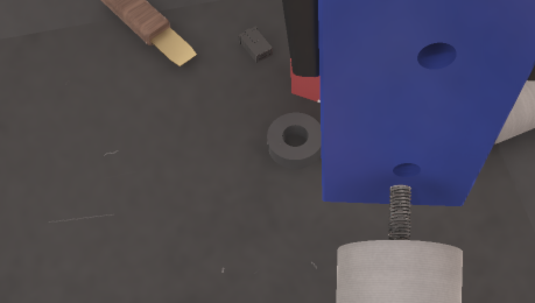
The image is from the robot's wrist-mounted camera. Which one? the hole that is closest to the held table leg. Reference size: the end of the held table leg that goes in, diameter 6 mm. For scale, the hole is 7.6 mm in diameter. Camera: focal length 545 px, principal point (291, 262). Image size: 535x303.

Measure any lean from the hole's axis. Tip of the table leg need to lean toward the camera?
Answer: No
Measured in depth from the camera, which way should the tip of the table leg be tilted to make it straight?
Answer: Away from the camera
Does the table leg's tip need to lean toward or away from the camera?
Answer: It needs to lean away from the camera.
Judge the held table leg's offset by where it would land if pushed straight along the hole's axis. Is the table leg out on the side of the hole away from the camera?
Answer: Yes
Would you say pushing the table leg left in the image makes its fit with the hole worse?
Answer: Yes
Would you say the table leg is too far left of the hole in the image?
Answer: Yes
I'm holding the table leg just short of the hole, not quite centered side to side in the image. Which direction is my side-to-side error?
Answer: Leftward.
